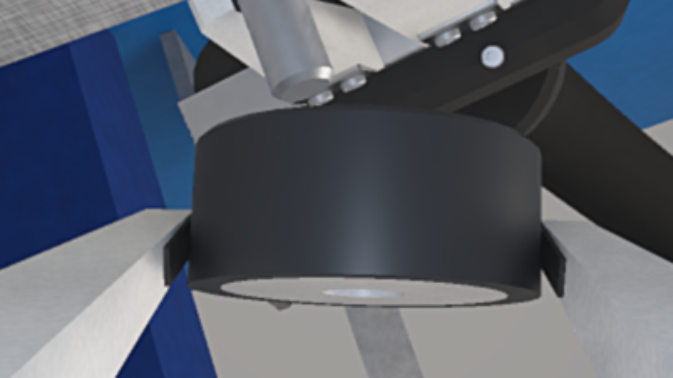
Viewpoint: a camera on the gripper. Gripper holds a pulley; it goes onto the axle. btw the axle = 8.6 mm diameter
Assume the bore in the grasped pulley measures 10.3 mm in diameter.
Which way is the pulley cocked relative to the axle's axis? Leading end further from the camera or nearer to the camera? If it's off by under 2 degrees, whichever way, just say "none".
none
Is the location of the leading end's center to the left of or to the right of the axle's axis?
right
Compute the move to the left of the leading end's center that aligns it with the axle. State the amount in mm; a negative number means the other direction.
4.7
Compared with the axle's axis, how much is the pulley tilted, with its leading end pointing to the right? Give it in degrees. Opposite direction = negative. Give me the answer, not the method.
22.0
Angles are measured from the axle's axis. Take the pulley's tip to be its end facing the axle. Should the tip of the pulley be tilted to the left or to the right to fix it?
The tip should be tilted to the left.
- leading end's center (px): (368, 151)
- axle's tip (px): (305, 90)
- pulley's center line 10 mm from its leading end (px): (365, 228)
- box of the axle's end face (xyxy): [280, 77, 329, 102]
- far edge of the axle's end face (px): (309, 97)
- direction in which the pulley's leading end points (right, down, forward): [0.03, -0.98, 0.17]
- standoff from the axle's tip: 10.4 mm
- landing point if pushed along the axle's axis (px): (340, 79)
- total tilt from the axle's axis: 22.0 degrees
